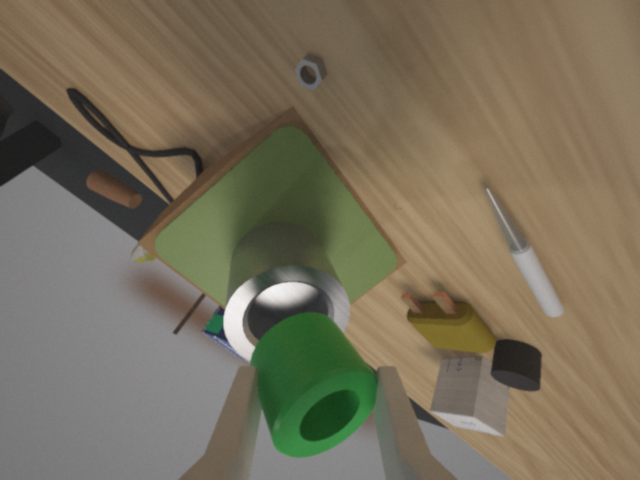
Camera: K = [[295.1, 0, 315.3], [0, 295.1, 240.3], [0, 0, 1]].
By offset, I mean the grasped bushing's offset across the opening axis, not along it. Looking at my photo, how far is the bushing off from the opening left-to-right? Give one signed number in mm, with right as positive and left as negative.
+0.7 mm
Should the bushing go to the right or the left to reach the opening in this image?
The left
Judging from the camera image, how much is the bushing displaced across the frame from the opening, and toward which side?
0.7 mm toward the right
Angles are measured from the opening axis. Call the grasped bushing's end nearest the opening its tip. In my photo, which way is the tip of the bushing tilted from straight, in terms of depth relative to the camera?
Toward the camera
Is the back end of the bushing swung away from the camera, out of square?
Yes
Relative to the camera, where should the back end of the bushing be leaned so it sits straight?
Toward the camera
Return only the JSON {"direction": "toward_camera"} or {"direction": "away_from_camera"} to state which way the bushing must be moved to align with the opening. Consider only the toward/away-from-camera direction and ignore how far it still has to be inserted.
{"direction": "away_from_camera"}
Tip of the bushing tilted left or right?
Left
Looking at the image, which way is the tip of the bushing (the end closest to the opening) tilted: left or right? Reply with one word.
left
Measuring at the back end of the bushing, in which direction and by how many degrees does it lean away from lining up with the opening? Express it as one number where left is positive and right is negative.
-13°
